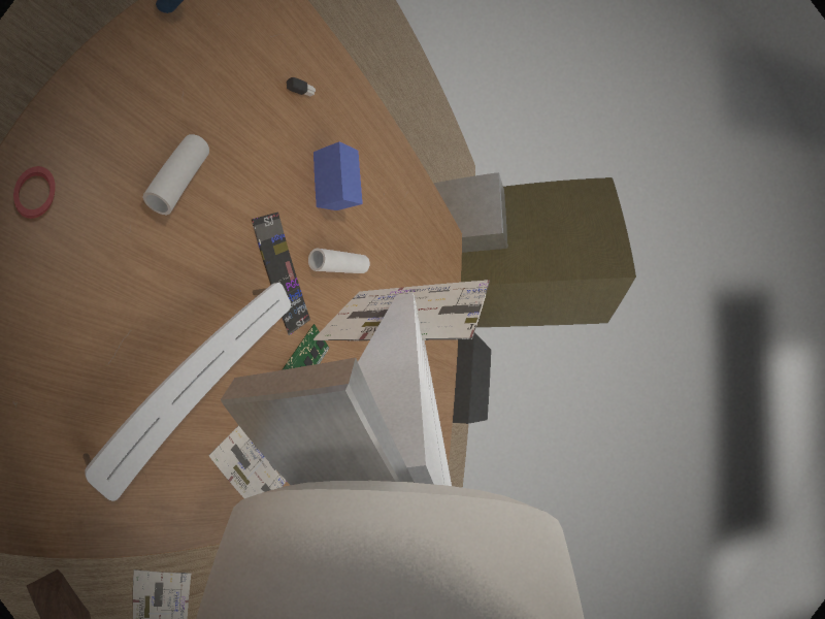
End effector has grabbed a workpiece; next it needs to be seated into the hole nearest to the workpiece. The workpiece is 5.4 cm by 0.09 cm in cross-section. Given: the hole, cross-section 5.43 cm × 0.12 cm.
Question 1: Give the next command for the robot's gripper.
Roll the workpiece 2° counterclockwise, as seen from its back end. Shift the workpiece 1.2 mm down in the image and 3.4 mm farther from the camera. Then slide it straight in.
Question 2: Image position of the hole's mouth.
[258, 318]
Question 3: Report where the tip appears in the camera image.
[338, 313]
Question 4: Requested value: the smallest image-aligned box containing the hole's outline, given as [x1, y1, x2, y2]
[236, 299, 279, 339]
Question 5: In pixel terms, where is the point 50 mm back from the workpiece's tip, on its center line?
[414, 309]
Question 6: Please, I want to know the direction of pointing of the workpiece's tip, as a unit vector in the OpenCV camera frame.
[-0.91, 0.05, 0.42]
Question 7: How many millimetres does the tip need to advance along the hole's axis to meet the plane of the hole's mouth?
82.6 mm
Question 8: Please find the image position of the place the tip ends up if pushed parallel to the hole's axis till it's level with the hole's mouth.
[255, 317]
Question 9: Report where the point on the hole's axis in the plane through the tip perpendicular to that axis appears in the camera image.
[341, 315]
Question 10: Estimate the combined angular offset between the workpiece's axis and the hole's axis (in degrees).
1°
